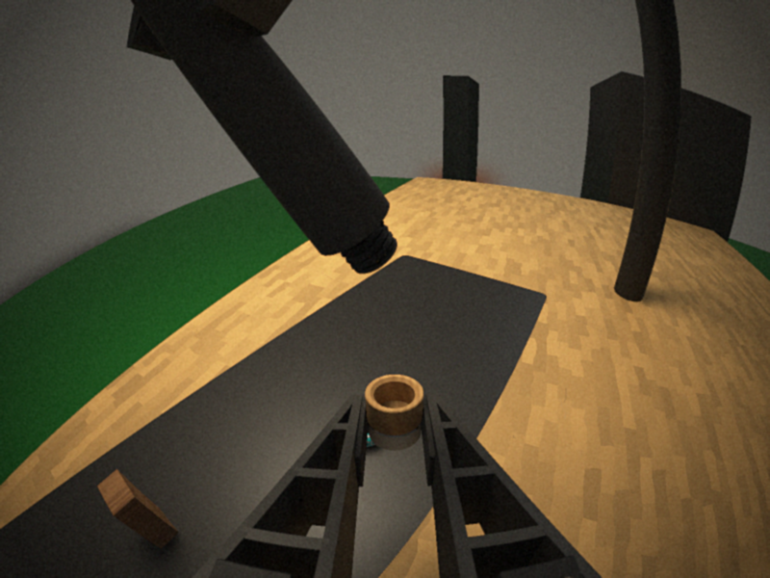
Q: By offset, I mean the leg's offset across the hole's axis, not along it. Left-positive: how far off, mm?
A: 5.0 mm
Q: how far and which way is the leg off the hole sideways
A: 5.0 mm left
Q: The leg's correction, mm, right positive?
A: 5.0 mm
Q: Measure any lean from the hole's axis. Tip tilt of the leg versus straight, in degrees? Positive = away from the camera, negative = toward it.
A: +16°
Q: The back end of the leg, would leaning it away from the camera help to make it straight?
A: Yes
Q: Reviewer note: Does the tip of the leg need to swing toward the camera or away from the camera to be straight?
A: The tip needs to swing 16° toward the camera.
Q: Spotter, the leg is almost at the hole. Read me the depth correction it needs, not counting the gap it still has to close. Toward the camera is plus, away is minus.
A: -4.6 mm
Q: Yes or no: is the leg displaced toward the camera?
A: Yes
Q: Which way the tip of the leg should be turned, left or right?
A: It should be turned to the left.
